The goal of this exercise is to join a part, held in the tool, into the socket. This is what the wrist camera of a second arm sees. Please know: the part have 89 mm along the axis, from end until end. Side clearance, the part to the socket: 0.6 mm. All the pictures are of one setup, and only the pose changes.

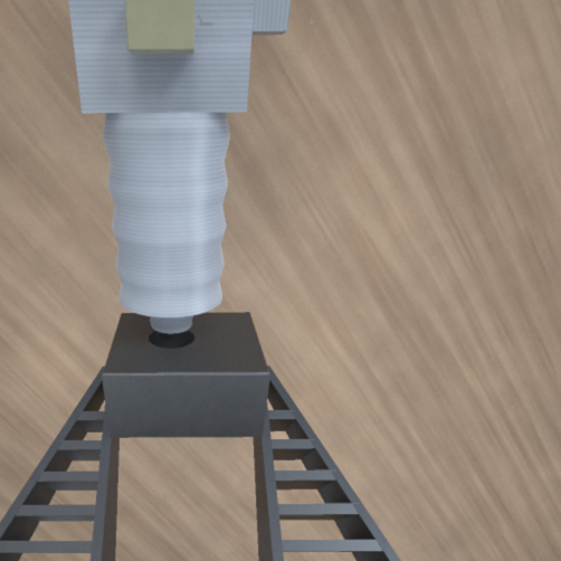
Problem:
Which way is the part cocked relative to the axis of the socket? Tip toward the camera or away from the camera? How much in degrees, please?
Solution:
0 deg

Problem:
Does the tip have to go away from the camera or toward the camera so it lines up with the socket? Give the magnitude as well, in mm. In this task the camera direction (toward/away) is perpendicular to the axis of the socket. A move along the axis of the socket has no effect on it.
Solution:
0.1 mm away

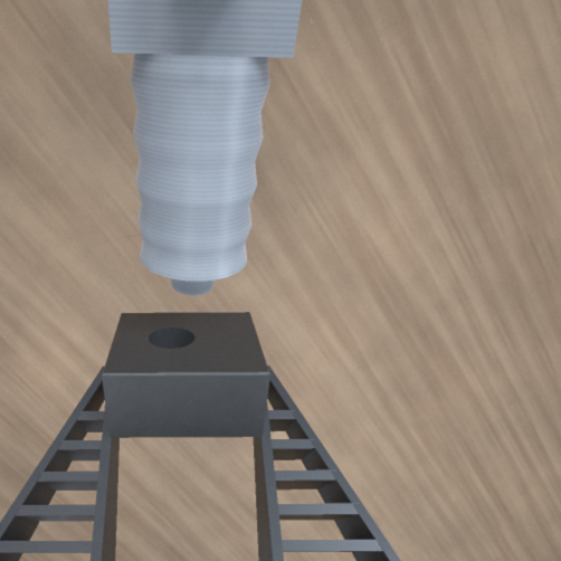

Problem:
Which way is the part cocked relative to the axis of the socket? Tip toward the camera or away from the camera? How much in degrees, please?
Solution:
8 deg away

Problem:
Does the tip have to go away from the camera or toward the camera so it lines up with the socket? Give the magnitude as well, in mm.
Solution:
2.3 mm toward

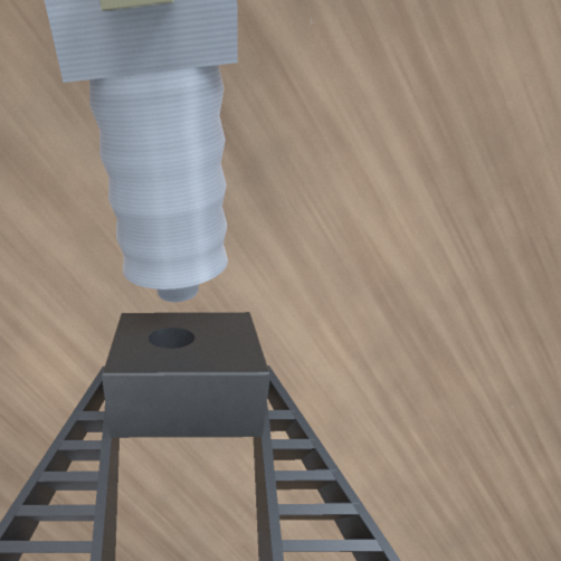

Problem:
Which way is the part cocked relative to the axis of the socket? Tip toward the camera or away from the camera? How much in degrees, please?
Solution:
7 deg away

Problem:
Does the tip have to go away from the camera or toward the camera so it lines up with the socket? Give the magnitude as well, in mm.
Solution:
3.1 mm toward

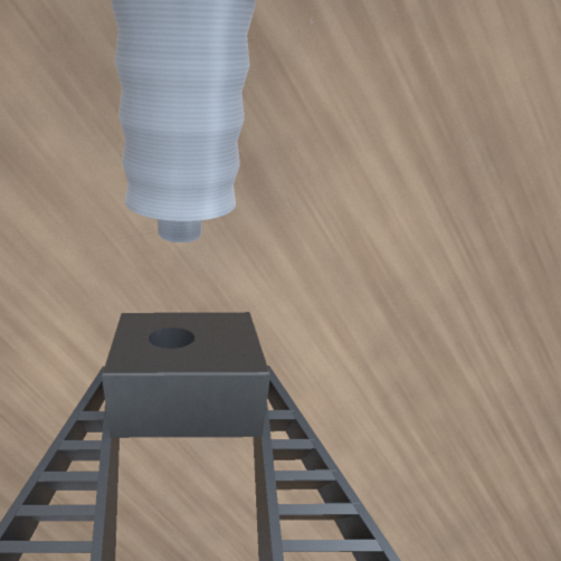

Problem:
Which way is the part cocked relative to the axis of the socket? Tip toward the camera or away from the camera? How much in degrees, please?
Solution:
8 deg away

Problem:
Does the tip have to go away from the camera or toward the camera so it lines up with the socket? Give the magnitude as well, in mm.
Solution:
5.5 mm toward

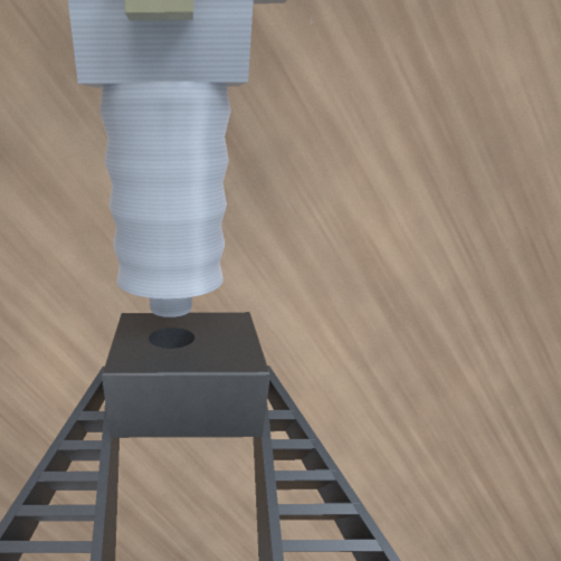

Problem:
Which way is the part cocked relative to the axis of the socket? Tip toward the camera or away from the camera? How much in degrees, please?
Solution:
0 deg

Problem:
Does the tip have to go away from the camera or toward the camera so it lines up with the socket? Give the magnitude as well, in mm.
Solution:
0.0 mm

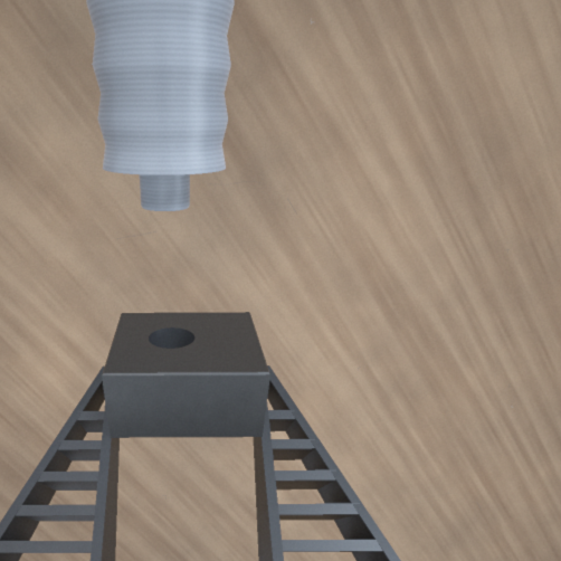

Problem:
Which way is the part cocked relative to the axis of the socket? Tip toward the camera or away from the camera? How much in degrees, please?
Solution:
0 deg

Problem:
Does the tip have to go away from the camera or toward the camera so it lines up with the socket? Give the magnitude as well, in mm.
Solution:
0.2 mm away
